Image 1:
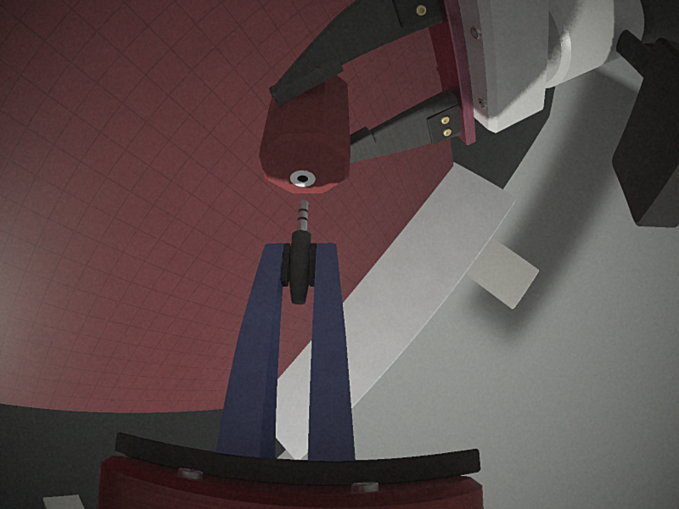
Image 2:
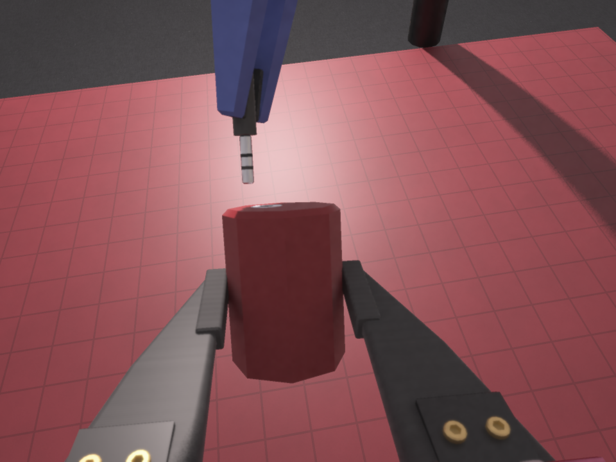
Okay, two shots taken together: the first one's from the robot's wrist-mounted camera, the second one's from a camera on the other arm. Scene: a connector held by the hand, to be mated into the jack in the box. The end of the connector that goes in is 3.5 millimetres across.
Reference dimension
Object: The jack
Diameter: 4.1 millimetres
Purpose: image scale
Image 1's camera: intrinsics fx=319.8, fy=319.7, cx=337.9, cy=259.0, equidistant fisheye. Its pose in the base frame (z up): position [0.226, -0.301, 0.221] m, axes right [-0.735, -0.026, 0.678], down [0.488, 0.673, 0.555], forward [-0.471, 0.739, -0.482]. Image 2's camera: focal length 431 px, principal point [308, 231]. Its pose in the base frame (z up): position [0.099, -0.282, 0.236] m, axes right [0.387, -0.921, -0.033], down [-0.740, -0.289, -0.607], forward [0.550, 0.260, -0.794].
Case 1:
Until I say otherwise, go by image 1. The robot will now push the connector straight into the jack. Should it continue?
No. Shift the connector 0.9 mm left and 5.1 mm closer to the camera. Then slide it straight in.
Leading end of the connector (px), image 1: [303, 201]
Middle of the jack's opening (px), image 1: [302, 178]
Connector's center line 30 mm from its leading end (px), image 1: [299, 278]
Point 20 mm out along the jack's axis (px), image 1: [299, 225]
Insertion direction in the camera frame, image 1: [-0.01, -0.90, 0.43]
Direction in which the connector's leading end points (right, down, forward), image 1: [-0.01, -0.90, 0.43]
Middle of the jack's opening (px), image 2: [266, 206]
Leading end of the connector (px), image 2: [248, 184]
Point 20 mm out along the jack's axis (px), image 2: [262, 136]
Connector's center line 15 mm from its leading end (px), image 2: [245, 131]
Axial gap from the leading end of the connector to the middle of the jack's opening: 6.6 mm
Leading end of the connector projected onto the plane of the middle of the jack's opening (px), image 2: [249, 206]
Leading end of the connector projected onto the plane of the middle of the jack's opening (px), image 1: [304, 187]
